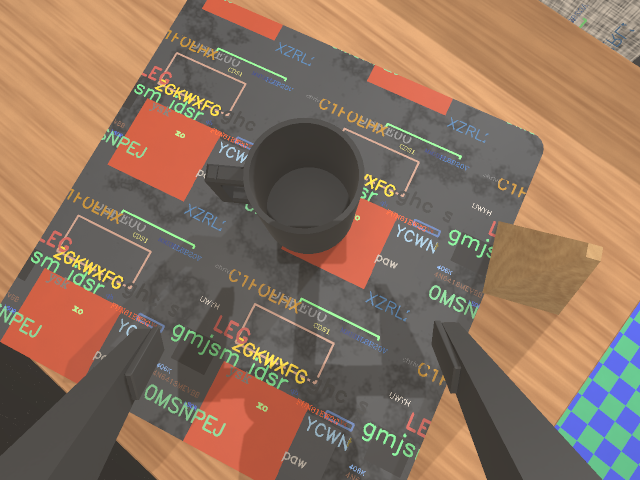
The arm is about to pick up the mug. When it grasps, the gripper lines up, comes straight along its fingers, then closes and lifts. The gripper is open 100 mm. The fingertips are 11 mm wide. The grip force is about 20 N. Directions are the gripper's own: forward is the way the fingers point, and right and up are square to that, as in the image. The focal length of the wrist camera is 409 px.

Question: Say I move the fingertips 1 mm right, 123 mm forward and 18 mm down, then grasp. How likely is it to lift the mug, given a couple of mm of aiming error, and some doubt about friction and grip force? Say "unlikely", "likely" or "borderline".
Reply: unlikely

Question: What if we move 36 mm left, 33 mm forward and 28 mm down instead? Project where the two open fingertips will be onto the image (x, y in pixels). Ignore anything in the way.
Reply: [120, 341] and [331, 337]

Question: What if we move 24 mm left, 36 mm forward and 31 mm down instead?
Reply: [149, 343] and [356, 339]

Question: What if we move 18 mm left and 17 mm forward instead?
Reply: [131, 312] and [376, 307]

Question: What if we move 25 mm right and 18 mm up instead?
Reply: [224, 294] and [509, 288]

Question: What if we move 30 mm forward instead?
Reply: [185, 294] and [415, 289]

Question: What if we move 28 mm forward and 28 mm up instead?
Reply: [173, 237] and [421, 232]

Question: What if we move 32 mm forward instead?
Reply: [187, 291] and [413, 286]

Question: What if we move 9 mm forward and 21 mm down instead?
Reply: [179, 364] and [421, 359]
